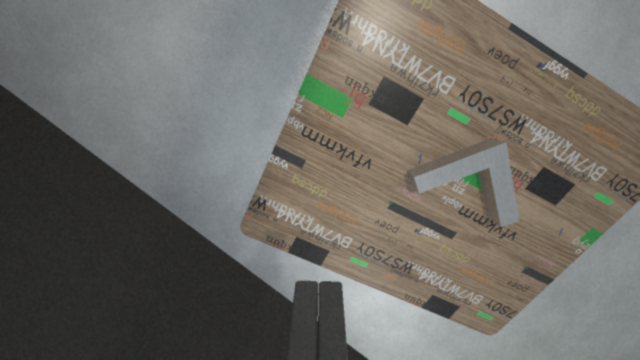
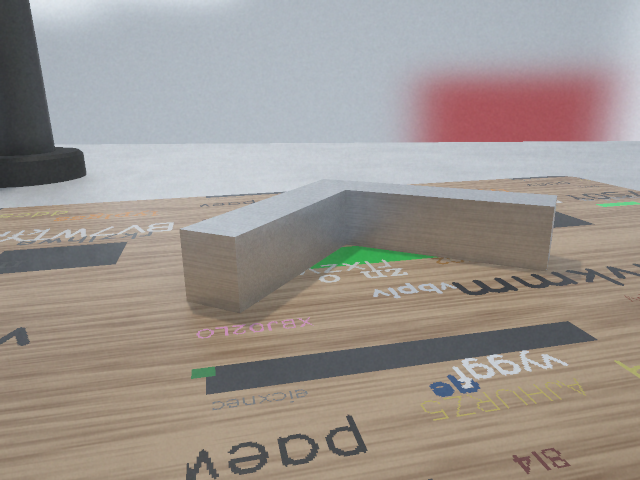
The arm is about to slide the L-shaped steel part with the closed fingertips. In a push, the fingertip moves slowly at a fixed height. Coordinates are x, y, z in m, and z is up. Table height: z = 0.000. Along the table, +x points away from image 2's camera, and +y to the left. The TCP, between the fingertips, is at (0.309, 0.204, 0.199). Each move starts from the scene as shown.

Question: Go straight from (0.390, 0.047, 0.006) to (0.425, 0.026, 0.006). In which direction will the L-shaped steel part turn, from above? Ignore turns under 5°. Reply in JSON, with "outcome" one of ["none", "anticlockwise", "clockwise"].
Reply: {"outcome": "anticlockwise"}

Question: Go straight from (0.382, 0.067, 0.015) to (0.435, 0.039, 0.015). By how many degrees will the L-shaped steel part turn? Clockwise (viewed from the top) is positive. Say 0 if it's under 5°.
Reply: 0
